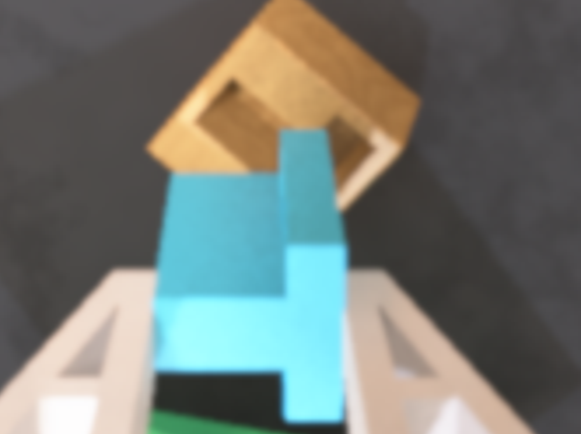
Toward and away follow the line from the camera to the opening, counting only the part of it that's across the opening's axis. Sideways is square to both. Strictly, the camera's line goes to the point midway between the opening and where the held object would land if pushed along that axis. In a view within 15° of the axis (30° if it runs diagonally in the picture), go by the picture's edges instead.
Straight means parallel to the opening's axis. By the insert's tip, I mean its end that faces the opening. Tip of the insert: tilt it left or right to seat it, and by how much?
Right by 11°

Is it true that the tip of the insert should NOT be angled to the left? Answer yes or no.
yes

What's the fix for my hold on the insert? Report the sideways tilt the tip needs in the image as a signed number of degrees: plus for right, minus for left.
11°

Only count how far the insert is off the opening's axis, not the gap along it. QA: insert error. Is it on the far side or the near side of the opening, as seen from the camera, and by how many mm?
Far side, 2.1 mm

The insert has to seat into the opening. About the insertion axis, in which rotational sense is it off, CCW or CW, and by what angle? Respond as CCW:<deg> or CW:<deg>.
CCW:38

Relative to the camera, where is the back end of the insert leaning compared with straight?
Toward the camera

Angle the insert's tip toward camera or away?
toward

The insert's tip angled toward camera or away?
away
